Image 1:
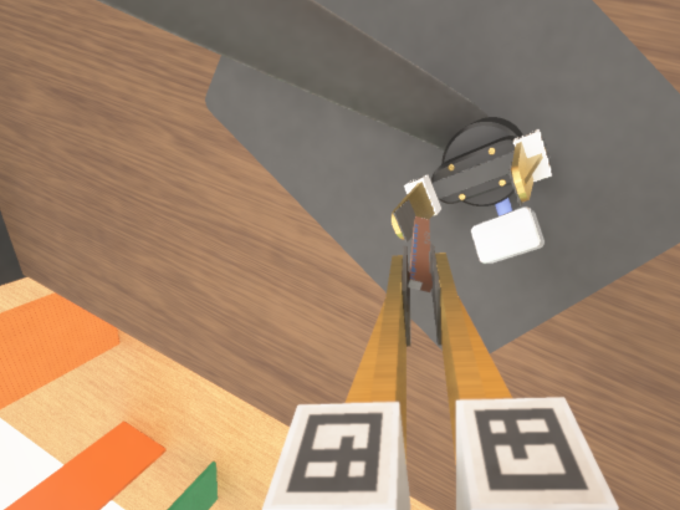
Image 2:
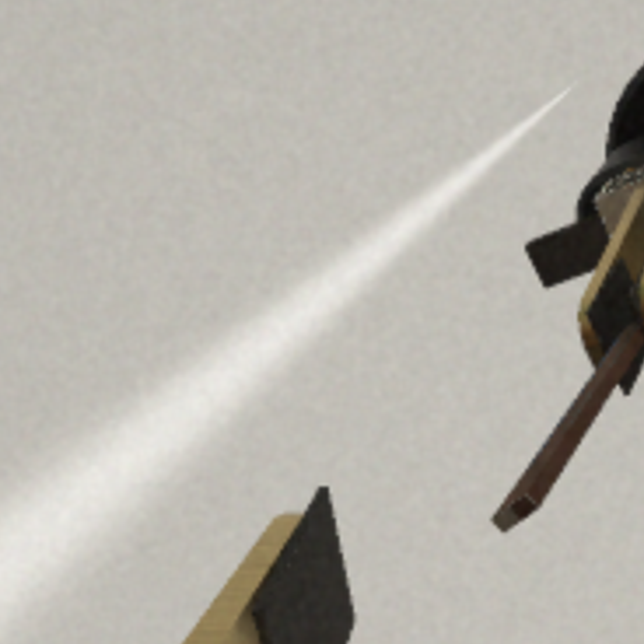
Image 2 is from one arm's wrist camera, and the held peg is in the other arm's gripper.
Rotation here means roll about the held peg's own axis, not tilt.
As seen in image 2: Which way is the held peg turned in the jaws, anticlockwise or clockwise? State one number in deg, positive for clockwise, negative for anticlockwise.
-19
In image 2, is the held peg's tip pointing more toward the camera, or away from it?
toward
